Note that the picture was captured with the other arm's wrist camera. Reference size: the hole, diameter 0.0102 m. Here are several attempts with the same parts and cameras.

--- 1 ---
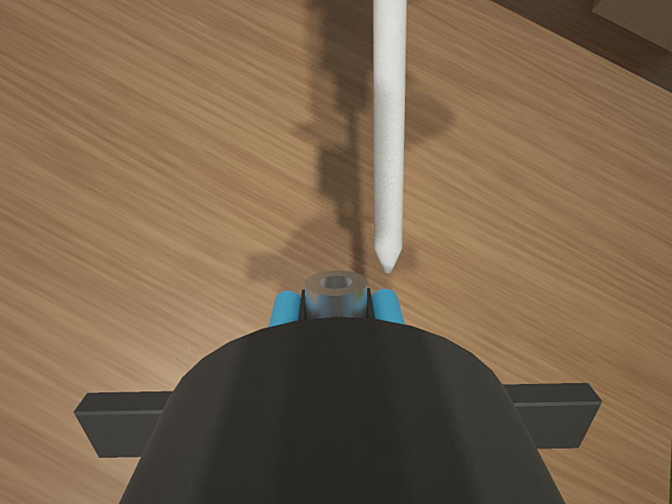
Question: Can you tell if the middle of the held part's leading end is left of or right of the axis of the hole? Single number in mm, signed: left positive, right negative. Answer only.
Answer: -16.1
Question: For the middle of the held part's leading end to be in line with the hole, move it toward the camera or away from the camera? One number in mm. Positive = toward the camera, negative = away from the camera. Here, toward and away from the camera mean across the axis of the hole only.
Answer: 1.8
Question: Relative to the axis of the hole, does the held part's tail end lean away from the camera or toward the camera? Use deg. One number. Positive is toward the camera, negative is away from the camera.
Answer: -4
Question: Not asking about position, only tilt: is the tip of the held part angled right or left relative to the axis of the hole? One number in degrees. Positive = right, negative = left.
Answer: 1
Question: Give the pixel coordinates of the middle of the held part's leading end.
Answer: [387, 272]

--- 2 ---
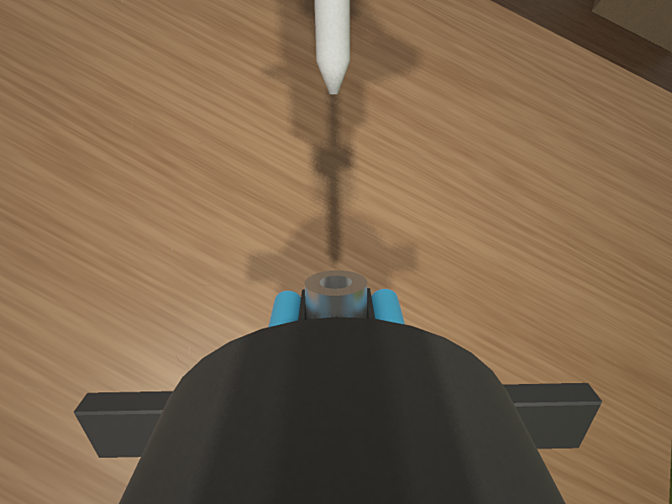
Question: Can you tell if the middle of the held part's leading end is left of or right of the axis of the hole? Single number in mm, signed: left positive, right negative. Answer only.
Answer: -0.4
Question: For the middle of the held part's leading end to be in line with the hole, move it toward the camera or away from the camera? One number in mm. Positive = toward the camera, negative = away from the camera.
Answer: -0.4
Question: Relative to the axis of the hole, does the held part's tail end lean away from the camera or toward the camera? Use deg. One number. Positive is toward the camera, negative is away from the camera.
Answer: 0
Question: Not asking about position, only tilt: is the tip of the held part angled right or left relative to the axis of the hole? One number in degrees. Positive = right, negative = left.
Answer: 0
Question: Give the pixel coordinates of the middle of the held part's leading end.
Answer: [333, 94]
